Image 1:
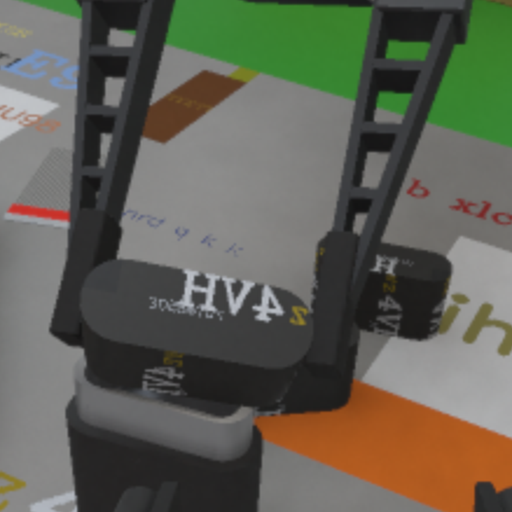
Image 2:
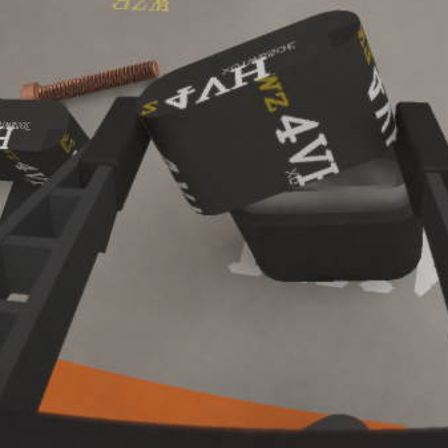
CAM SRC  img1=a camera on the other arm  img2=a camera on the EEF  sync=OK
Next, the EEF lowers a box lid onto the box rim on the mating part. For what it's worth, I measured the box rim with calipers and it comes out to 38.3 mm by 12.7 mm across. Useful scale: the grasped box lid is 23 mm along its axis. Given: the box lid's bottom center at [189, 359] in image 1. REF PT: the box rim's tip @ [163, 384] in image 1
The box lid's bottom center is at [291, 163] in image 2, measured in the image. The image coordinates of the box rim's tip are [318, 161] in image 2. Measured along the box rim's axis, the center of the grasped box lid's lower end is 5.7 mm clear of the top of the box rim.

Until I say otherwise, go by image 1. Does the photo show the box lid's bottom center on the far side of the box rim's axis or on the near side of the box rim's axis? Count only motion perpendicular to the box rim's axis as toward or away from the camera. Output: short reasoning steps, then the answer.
Image 1: bottom at [189, 359], box rim at [163, 384]
Image 2: bottom at [291, 163], box rim at [318, 161]
Let g be the gap along the axis, d the offset away from image 1's camera, and s the offset to the right in image 1
s ≈ 5.4 mm
In image 1 it looks 5.0 mm out along the axis: 0.75 g + 0.67 d - 0.01 s = 5.0
In image 2 it looks 0.7 mm out along the axis: 0.46 g - 0.87 d - 0.17 s = 0.7
Solving: g = 5.7 mm, d = 1.2 mm
Final answer: far side
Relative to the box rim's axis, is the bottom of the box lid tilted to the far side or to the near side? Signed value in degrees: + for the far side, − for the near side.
29
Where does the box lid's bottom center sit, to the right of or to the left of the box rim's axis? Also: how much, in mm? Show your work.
Bottom at [189, 359], box rim at [163, 384]
Gap along the axis ≈ 5.7 mm
Pushed straight on, it lands at [189, 380]
Its miss has a component of 26.4 px right
Scale that way ≈ 4.93 px/mm
Offset = 26.4 / 4.93 = 5.4 mm
Final answer: right, 5.4 mm
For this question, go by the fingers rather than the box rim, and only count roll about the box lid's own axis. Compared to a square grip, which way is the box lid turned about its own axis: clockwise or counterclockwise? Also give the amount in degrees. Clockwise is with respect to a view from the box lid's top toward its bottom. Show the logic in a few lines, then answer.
Across its bottom, its midline runs from [85, 341] to [290, 377]
Square in the fingers, that would run from [88, 331] to [288, 387]
So it's rolled about 6° counterclockwise
Final answer: counterclockwise, 6°
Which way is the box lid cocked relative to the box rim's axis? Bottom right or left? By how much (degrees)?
left, 4°
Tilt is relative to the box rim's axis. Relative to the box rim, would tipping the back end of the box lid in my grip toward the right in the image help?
No
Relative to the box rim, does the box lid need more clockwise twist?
Yes.
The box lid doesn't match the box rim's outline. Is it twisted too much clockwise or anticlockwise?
anticlockwise
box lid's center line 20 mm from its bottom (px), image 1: [198, 320]
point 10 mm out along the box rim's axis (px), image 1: [162, 346]
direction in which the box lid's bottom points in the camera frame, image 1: [-0.21, 0.30, 0.93]
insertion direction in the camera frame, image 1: [-0.10, 0.72, 0.68]
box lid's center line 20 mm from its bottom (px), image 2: [251, 76]
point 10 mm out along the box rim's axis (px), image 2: [313, 136]
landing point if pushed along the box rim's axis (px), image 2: [295, 176]
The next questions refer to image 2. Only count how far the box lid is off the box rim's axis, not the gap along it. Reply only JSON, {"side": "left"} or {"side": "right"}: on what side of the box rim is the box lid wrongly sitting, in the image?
{"side": "left"}
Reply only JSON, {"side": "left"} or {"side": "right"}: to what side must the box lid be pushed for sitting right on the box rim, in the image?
{"side": "right"}
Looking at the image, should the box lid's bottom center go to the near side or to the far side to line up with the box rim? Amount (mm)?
far side, 2.0 mm
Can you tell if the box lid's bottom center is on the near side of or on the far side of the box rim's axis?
near side
